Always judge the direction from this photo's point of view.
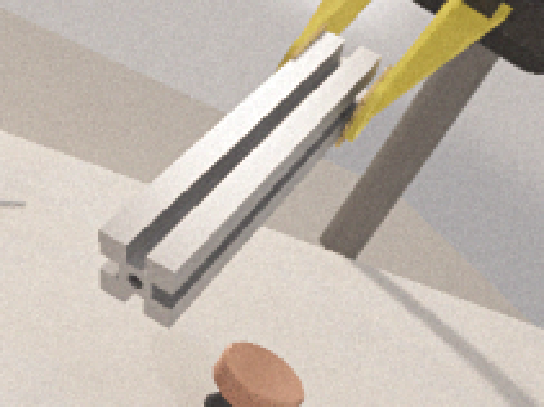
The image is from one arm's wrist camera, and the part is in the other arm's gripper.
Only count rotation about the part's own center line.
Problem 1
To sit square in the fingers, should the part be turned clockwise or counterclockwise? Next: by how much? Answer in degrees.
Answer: 11° clockwise
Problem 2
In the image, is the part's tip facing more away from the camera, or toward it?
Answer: Toward
